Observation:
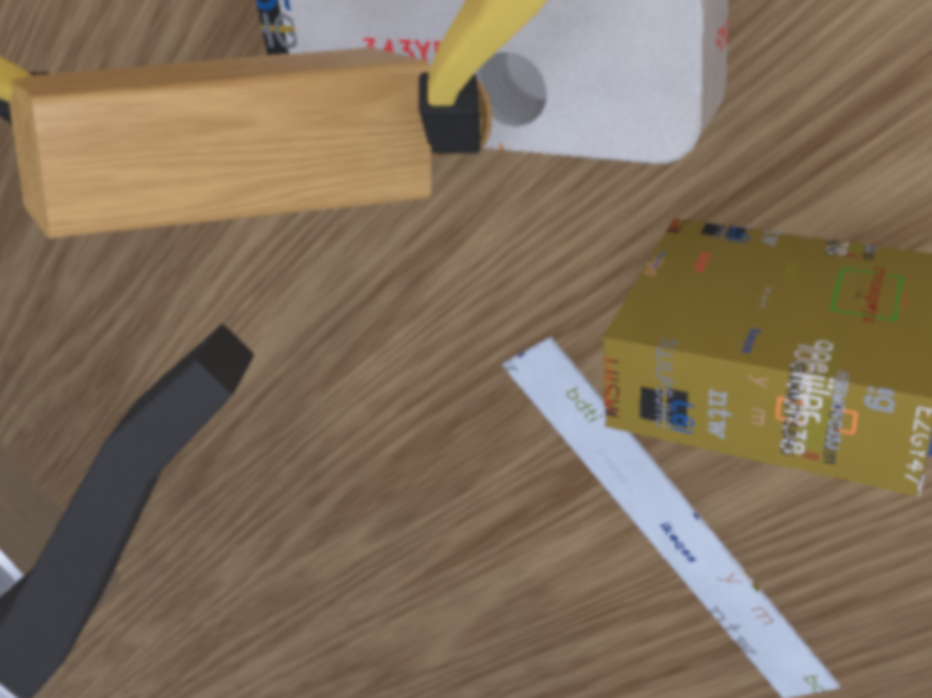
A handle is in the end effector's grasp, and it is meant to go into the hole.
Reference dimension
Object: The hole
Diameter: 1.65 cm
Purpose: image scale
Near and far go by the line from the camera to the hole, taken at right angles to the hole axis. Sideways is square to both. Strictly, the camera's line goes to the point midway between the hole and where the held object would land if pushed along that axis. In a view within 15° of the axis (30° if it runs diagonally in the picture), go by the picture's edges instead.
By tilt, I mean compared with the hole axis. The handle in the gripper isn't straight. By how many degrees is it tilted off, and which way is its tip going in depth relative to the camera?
19°, tip toward the camera
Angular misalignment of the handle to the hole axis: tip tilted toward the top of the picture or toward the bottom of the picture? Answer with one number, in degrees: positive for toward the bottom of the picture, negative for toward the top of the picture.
29
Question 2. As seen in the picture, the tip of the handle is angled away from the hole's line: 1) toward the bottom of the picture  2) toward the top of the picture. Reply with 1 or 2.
1
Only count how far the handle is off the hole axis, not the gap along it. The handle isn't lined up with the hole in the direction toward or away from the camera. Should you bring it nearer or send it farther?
Nearer
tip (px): (472, 113)
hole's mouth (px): (510, 89)
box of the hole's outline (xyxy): [475, 52, 546, 126]
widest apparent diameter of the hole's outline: 79 px
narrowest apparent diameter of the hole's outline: 67 px
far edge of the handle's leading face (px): (458, 132)
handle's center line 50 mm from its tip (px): (231, 136)
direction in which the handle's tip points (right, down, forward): [0.82, -0.17, 0.55]
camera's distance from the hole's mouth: 20.9 cm
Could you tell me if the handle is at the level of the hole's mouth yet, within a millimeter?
no
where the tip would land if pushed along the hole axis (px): (498, 92)
